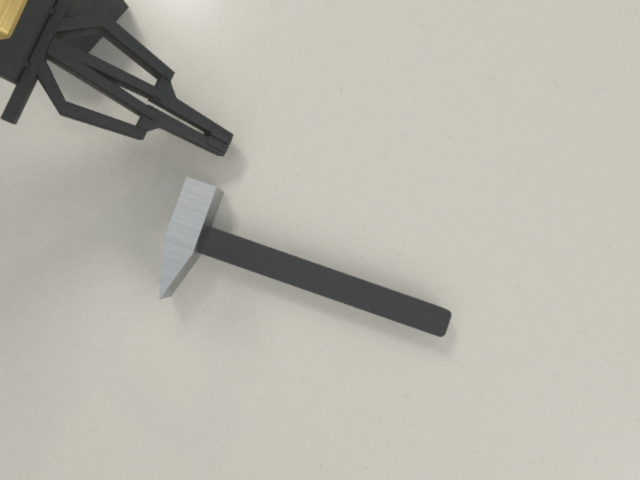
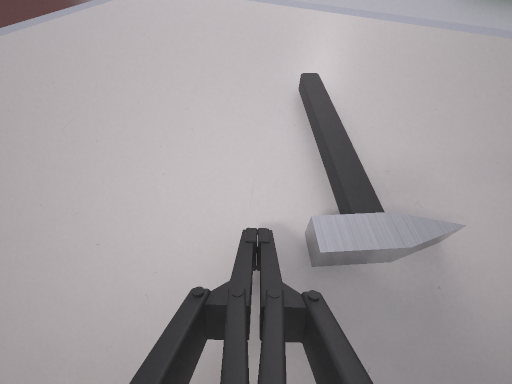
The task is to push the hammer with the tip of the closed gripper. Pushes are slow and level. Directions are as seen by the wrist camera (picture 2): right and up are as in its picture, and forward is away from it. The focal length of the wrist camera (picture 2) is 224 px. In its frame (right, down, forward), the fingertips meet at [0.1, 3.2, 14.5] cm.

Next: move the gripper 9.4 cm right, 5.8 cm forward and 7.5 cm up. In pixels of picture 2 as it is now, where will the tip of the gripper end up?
[361, 144]

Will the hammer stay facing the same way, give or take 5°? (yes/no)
no

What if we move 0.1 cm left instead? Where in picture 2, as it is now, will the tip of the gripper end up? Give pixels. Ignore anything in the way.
[255, 241]
